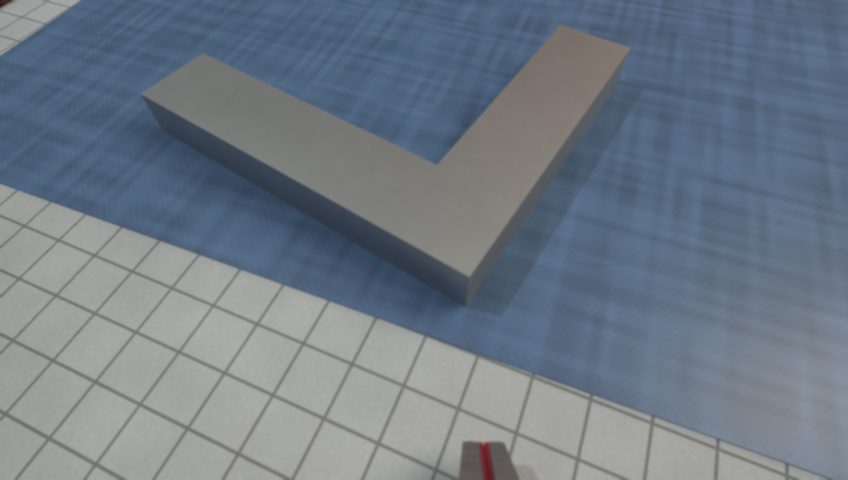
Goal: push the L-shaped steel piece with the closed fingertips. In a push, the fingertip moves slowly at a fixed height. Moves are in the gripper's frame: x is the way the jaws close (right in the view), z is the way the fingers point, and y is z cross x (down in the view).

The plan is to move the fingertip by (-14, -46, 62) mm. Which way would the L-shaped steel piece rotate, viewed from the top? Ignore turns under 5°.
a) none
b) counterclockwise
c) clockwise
b

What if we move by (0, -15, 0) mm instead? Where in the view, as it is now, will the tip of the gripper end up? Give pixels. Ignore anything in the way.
(485, 392)
